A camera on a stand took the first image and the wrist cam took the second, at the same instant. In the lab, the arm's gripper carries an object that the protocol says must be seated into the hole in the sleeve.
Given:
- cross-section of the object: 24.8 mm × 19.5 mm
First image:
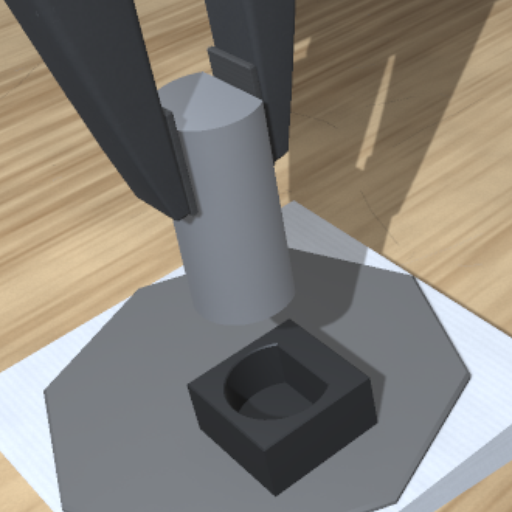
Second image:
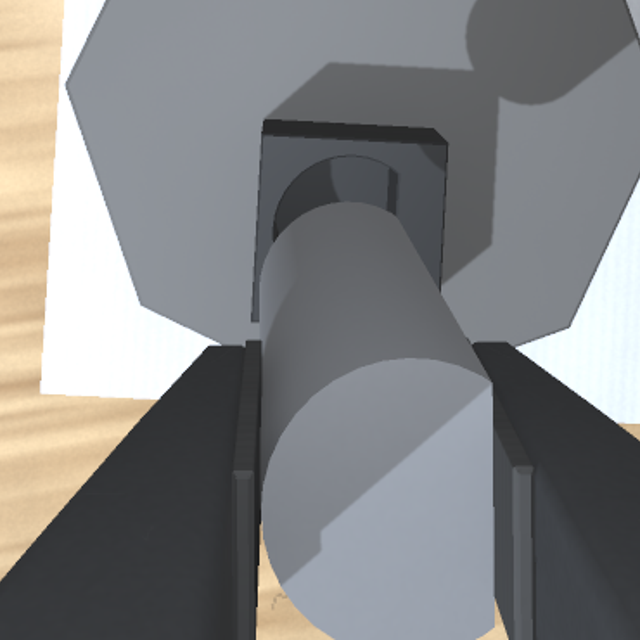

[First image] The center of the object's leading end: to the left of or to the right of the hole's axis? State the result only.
left

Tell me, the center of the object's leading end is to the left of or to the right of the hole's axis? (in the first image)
left

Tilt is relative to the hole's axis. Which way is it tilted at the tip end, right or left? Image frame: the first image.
left

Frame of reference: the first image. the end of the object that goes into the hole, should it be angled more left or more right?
right

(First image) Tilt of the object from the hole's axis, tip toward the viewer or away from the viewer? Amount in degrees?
1° toward

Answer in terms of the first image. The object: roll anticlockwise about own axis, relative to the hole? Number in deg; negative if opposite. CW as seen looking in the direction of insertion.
4

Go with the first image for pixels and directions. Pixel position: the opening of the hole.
(277, 379)

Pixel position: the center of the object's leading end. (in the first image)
(244, 290)

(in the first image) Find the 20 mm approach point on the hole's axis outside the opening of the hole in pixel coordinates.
(262, 320)

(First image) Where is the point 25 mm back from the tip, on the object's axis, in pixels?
(226, 203)

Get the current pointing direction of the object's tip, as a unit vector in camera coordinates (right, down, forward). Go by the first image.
[0.09, 0.81, 0.58]

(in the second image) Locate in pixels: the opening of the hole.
(350, 232)

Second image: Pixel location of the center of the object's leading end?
(347, 290)

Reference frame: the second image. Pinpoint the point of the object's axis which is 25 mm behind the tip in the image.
(369, 368)

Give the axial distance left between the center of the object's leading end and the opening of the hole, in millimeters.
31

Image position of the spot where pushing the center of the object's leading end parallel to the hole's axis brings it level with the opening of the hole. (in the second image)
(335, 229)

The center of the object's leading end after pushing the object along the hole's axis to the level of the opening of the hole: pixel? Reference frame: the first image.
(267, 384)

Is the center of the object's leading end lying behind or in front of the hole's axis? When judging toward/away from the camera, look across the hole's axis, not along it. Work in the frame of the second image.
in front

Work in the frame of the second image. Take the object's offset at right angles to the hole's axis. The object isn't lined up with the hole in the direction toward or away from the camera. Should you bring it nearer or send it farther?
Farther
